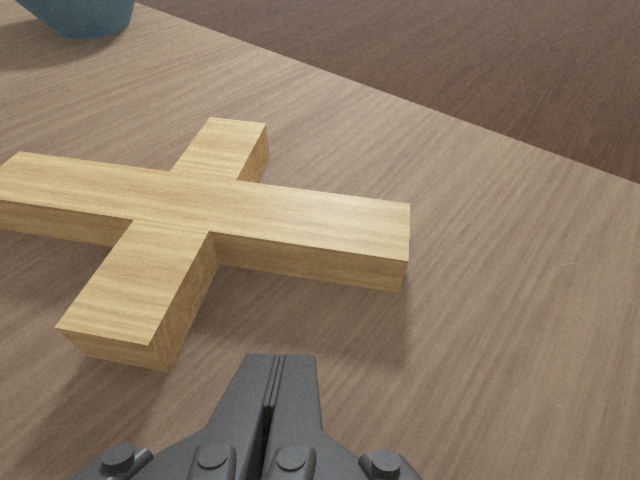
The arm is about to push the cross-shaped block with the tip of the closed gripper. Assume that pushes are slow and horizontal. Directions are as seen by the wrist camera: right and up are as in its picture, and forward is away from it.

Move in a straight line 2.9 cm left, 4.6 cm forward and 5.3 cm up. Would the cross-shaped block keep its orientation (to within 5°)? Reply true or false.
false

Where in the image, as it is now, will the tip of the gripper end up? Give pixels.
(221, 207)

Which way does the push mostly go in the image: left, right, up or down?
up

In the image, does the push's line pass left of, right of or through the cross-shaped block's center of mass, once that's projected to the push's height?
Right of it

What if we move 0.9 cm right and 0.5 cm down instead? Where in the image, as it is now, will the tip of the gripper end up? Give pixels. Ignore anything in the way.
(314, 405)

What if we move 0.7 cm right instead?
(305, 387)

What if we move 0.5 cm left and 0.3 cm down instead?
(261, 397)
